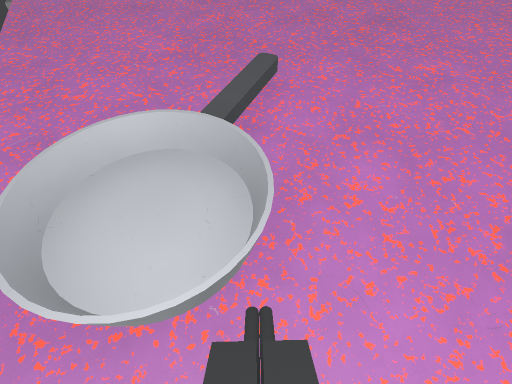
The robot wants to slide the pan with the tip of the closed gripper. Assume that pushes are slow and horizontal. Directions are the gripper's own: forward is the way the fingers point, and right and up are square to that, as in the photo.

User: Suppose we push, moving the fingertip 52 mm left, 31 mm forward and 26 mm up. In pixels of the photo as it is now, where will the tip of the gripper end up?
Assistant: (166, 255)

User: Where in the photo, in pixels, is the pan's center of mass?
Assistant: (158, 199)

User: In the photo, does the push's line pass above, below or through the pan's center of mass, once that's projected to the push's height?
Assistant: Below it

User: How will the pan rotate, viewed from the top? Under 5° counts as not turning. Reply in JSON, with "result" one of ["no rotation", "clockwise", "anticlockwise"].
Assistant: {"result": "clockwise"}
